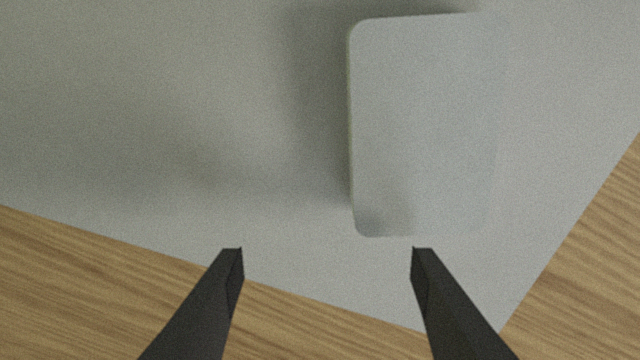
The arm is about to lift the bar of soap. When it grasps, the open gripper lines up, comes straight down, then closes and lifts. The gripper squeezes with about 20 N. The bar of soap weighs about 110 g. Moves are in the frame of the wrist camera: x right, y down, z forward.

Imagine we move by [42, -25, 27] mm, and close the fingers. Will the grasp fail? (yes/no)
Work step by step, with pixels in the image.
Open fingertips: [341, 198] and [484, 198]
Their height above the table: 6 mm
Way in: clear.
The fingers overlap it by 21 mm from their tips.
Width at the pads: 57 mm
Once gripped, the pads press on it head-on.
Weight: about 110 g
Center of mass: [417, 129], 37 mm horizontally from the middle of where it's gripped
The pads can hold that.
Answer: no
